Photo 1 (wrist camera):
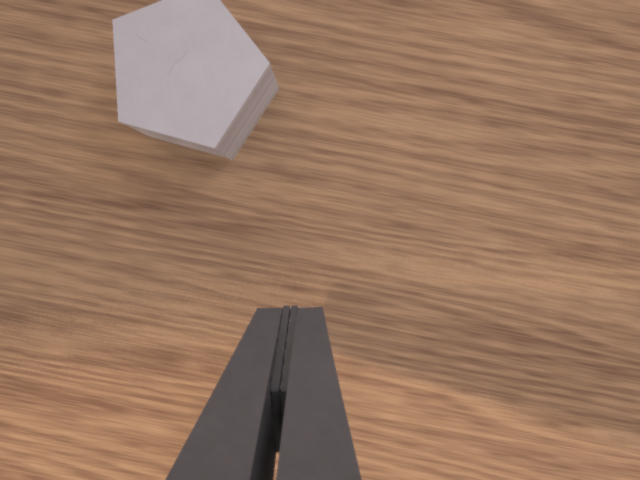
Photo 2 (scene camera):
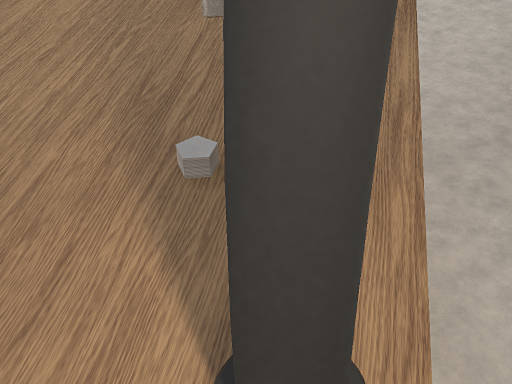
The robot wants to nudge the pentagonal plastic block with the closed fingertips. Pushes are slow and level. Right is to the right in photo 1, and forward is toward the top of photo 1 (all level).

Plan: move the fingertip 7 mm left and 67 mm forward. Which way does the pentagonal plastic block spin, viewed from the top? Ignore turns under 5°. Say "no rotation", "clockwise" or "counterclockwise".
counterclockwise
